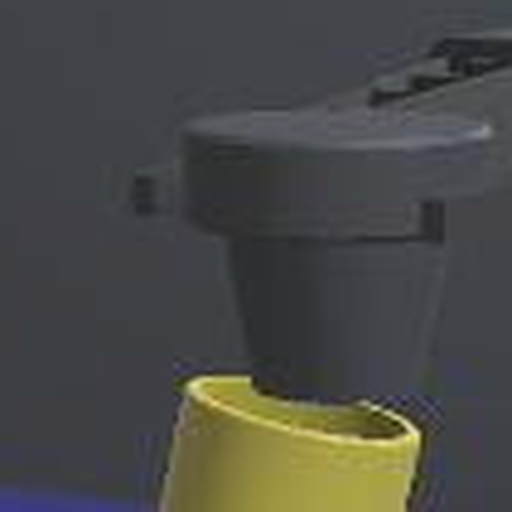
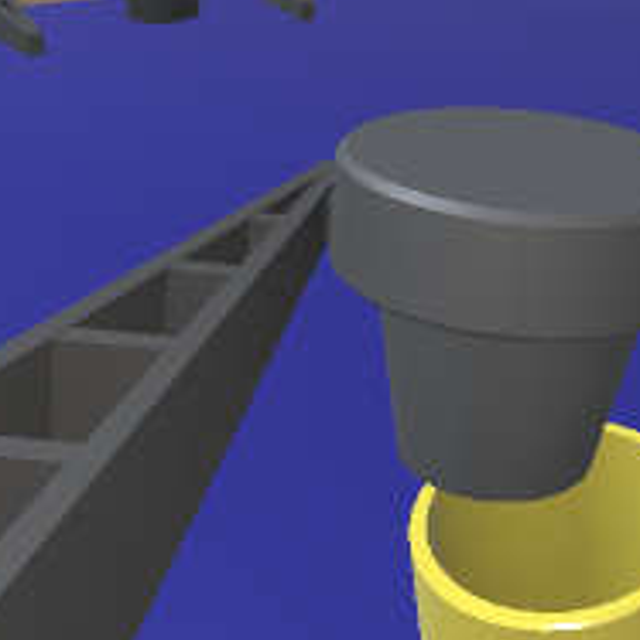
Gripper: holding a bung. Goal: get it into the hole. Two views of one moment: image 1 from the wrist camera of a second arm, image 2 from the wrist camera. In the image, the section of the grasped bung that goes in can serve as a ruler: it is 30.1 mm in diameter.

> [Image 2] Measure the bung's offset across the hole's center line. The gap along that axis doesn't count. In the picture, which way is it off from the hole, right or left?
left
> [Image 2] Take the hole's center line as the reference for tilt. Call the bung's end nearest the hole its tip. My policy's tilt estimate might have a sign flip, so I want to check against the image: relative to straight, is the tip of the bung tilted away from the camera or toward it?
The tip is tilted toward the camera.
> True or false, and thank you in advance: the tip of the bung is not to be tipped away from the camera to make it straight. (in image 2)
False
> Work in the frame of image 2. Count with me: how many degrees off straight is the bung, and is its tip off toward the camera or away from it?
7.2 degrees, toward the camera.
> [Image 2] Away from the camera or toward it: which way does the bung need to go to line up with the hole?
toward
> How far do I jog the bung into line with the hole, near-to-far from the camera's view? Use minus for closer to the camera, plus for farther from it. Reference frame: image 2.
-5.5 mm
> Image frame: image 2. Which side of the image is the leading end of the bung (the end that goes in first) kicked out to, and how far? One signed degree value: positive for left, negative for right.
9.8°
